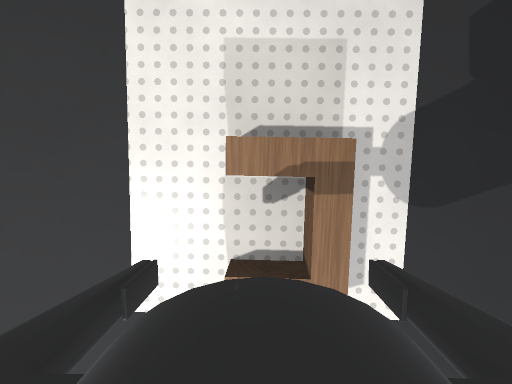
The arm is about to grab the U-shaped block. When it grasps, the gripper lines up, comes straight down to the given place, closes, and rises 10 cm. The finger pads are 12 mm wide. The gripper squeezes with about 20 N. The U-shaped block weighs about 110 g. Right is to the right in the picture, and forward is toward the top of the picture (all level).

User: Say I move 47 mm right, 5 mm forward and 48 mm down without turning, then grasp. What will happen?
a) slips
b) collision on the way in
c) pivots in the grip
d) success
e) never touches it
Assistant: e

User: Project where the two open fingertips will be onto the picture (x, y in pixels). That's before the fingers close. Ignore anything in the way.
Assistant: (261, 234) and (412, 234)
